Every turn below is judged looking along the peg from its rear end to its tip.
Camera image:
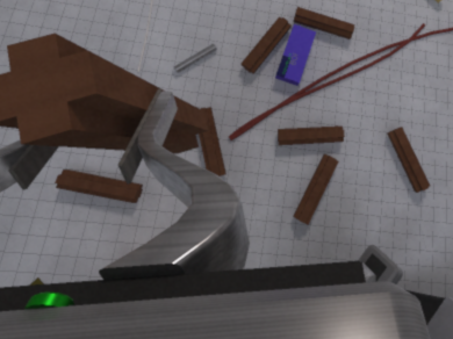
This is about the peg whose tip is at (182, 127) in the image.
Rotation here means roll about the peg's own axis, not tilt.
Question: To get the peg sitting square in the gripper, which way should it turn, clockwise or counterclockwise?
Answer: Clockwise
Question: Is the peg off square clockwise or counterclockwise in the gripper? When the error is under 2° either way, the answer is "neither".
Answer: Counterclockwise
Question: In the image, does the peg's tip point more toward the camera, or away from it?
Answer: Away
